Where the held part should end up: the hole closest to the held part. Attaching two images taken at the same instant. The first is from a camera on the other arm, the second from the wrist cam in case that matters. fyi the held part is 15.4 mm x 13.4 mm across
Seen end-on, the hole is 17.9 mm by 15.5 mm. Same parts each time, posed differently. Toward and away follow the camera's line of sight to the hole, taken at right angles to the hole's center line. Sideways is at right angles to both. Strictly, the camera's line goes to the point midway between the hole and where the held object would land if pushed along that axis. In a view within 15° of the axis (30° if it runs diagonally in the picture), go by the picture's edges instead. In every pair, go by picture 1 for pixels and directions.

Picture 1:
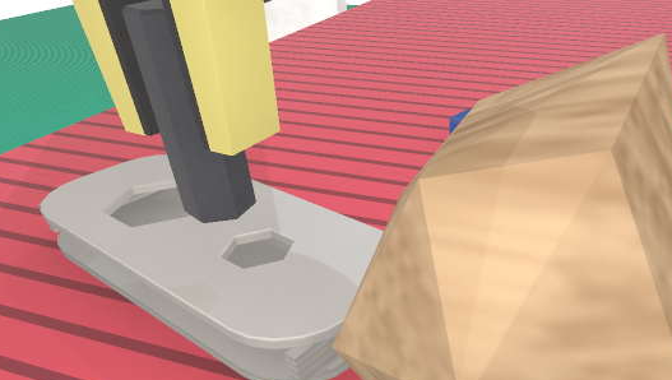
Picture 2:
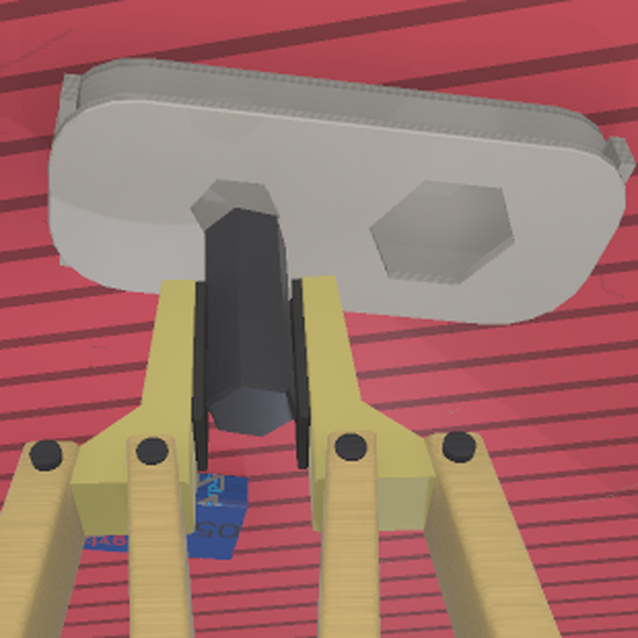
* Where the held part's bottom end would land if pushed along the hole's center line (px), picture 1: (234, 257)

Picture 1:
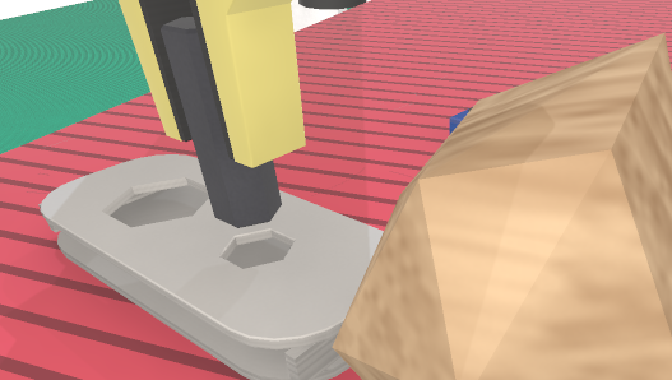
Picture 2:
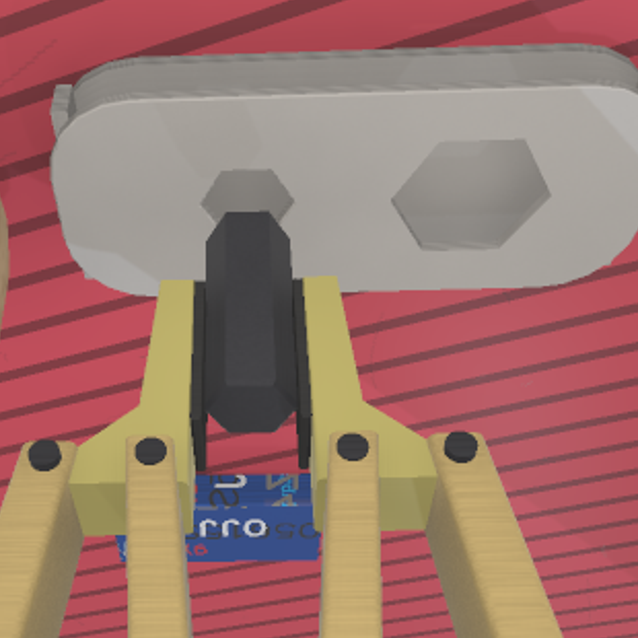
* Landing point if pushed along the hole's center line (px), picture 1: (257, 247)

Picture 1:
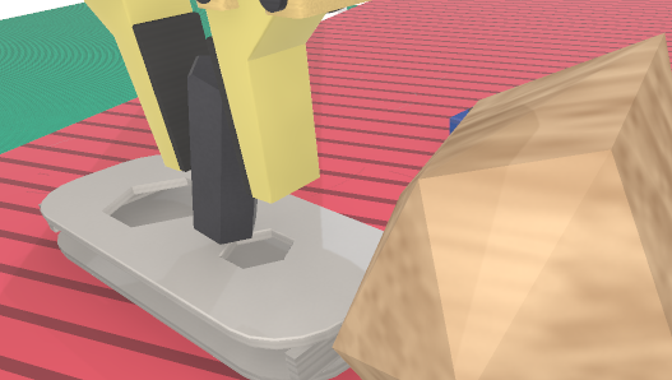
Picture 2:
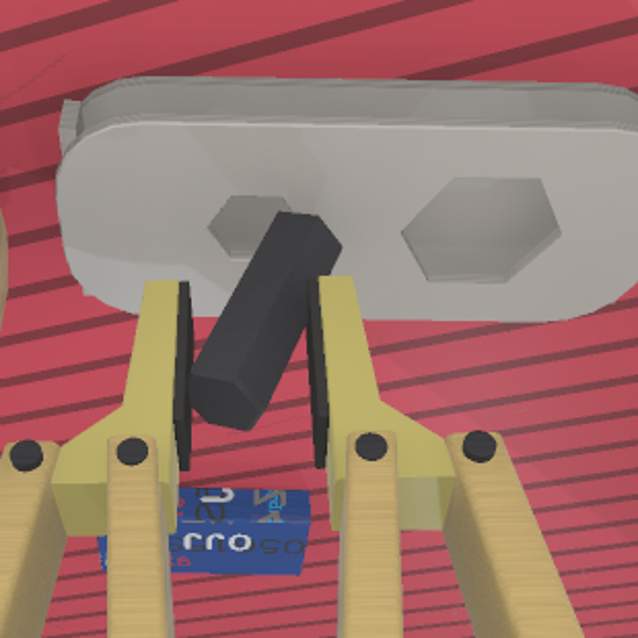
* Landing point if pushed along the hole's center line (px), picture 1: (229, 238)

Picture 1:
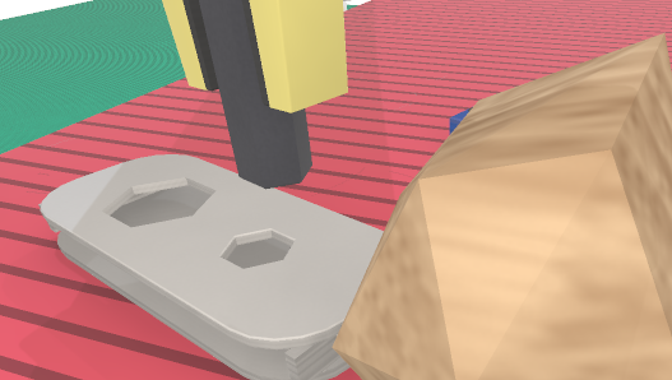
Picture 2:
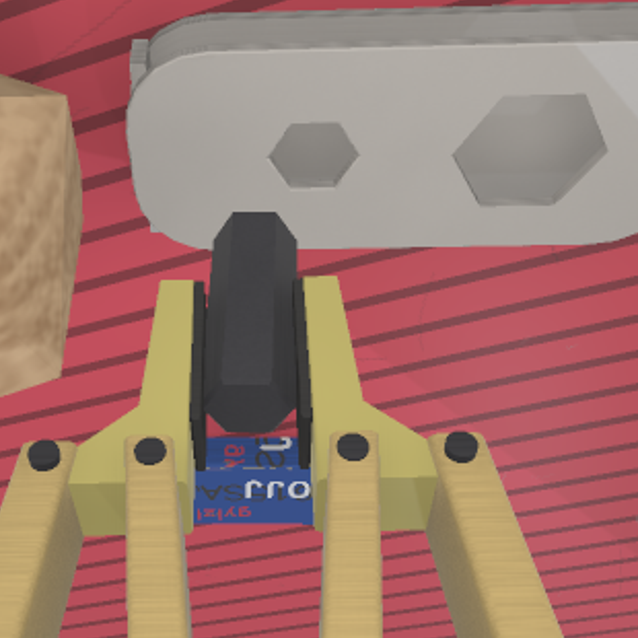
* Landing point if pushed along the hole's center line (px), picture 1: (294, 260)
